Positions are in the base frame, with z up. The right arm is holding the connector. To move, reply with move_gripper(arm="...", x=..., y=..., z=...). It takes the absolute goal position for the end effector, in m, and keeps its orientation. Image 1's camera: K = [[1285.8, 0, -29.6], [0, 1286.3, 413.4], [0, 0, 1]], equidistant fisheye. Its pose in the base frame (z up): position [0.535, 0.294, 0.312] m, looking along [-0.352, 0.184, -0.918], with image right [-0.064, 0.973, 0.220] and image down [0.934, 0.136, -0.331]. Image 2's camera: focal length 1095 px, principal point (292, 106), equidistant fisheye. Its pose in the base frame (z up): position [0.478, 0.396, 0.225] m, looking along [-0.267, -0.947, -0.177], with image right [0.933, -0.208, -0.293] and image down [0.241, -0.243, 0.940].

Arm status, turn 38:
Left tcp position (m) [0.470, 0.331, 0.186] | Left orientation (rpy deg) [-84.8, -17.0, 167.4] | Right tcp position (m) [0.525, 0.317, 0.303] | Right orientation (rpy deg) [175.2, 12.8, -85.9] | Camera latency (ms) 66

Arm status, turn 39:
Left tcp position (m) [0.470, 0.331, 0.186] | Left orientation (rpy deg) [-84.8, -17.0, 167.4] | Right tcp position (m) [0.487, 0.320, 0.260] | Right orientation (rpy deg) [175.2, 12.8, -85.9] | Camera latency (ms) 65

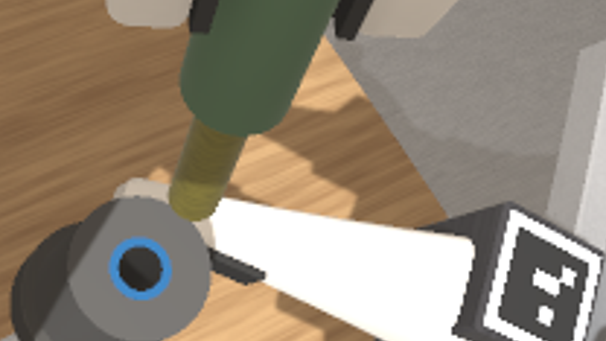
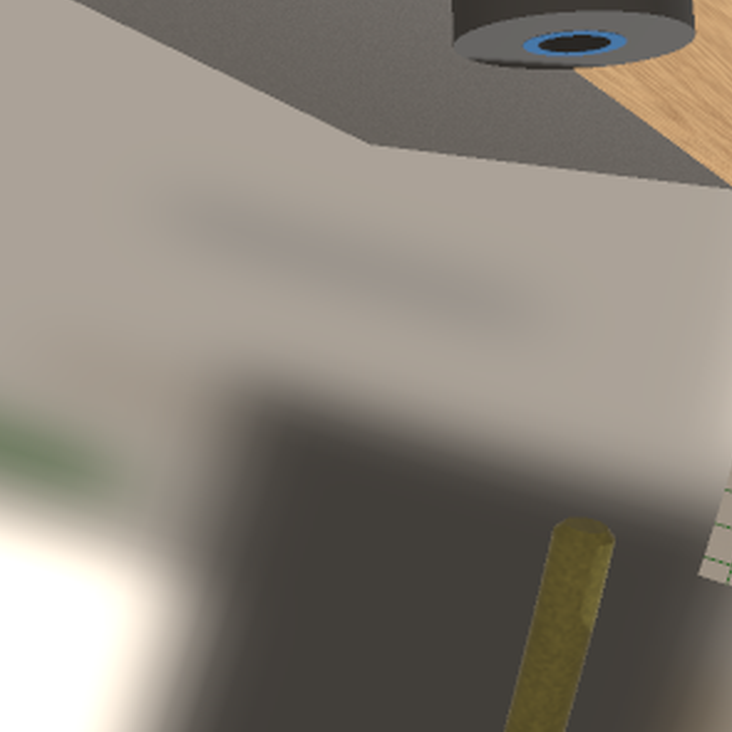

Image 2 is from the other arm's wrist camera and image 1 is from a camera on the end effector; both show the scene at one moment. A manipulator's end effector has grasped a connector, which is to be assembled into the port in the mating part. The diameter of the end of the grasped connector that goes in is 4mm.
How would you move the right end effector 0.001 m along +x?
move_gripper(arm="right", x=0.488, y=0.320, z=0.260)

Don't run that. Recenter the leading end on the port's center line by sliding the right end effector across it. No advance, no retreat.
move_gripper(arm="right", x=0.487, y=0.324, z=0.260)
